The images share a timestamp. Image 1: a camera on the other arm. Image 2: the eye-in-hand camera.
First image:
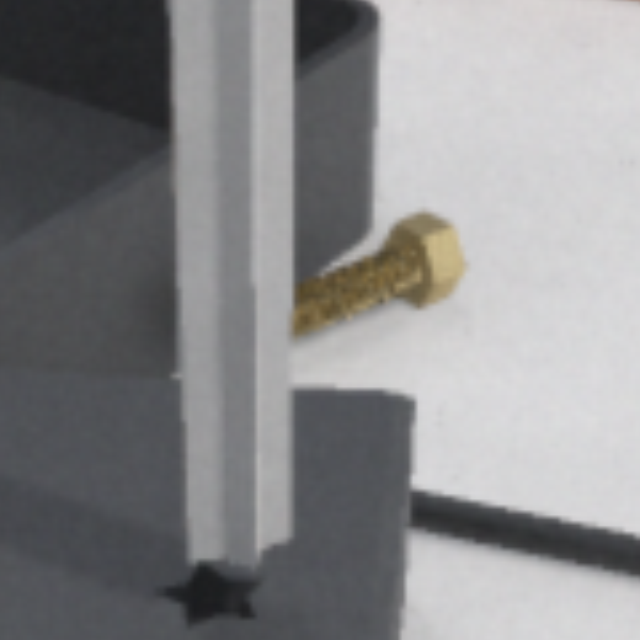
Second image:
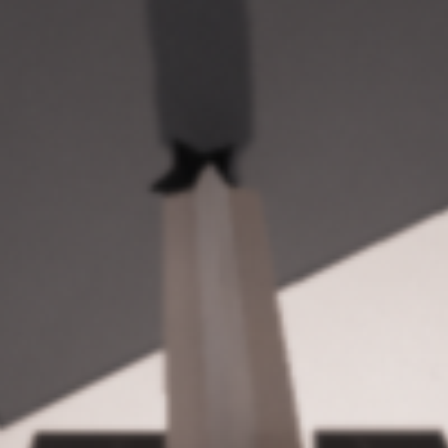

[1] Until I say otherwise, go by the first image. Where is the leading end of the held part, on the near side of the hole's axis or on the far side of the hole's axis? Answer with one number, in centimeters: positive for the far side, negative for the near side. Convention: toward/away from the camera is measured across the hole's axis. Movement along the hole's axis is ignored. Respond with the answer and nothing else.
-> 0.04
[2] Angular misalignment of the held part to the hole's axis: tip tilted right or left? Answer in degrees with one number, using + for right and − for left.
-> 0
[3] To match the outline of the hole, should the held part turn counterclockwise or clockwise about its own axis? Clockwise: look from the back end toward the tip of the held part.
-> Counterclockwise
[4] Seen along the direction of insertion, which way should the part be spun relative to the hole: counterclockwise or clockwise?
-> It should be spun counterclockwise.
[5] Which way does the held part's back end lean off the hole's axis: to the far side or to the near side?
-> Far side
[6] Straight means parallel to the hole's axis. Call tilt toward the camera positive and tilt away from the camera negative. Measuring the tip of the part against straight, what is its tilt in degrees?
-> +2°
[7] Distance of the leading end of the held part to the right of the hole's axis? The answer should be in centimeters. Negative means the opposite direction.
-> 0.19
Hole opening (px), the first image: (212, 595)
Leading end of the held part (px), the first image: (233, 544)
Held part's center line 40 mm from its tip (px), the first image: (227, 83)
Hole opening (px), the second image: (198, 179)
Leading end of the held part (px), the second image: (212, 208)
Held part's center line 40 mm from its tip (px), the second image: (227, 371)
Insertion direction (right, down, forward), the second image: [0.04, -0.54, 0.84]
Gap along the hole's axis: 0.51 cm
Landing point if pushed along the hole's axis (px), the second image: (212, 191)
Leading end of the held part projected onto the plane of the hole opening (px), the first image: (233, 592)
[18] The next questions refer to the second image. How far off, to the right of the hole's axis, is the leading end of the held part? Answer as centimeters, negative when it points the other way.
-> 0.15
